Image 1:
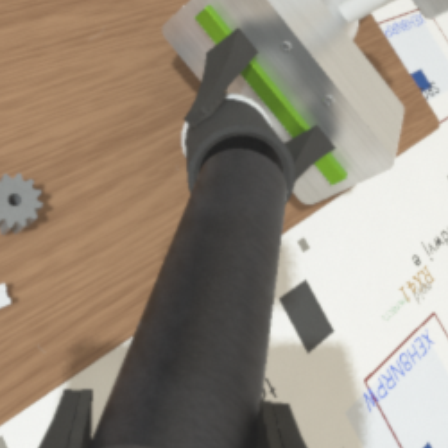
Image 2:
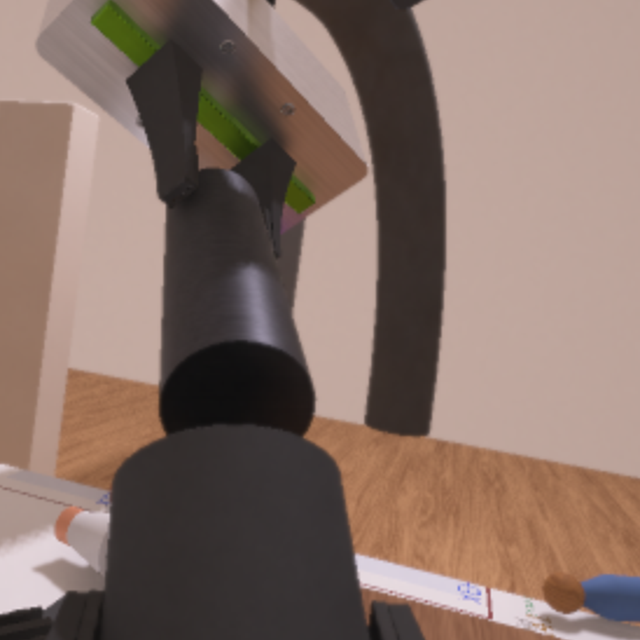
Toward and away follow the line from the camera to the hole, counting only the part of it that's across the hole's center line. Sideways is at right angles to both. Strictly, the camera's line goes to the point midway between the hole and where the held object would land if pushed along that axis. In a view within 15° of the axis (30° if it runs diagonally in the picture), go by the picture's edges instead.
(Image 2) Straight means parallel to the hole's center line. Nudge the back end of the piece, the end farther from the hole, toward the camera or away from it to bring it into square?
Toward the camera
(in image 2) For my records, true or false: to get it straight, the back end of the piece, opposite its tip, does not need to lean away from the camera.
True
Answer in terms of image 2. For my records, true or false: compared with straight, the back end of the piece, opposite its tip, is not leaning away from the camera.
False
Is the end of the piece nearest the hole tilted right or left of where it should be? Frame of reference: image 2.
right
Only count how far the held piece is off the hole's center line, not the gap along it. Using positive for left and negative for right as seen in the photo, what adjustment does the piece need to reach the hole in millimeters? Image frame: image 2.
+2.9 mm
